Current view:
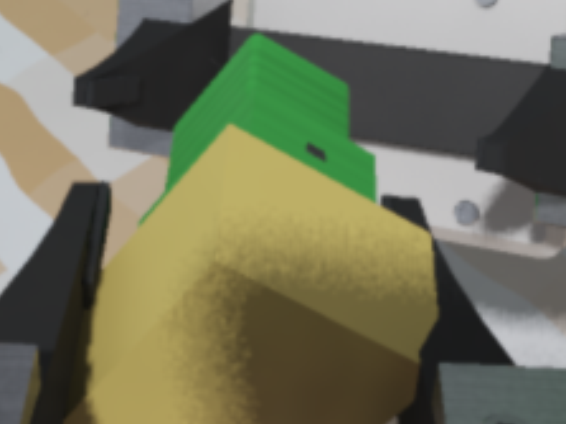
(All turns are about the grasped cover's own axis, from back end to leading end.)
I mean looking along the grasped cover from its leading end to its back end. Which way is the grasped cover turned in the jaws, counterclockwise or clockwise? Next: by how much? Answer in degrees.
counterclockwise, 31.6 degrees
